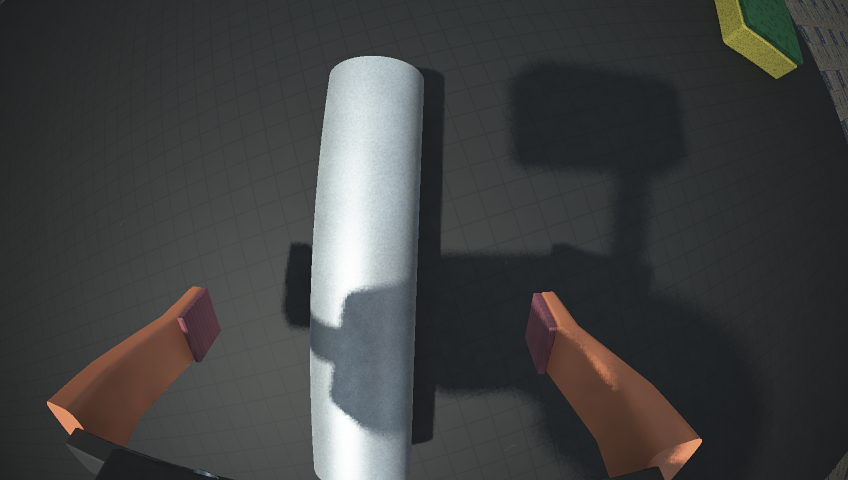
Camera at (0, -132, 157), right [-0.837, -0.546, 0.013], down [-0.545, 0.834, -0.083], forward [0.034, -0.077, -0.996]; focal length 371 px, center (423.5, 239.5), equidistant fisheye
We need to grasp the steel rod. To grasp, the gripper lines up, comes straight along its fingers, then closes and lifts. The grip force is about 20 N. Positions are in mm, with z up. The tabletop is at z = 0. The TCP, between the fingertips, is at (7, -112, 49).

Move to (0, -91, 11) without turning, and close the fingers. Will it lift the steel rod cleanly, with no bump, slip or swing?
No

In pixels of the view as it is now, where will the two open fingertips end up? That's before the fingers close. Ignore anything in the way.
(250, 349) and (488, 356)
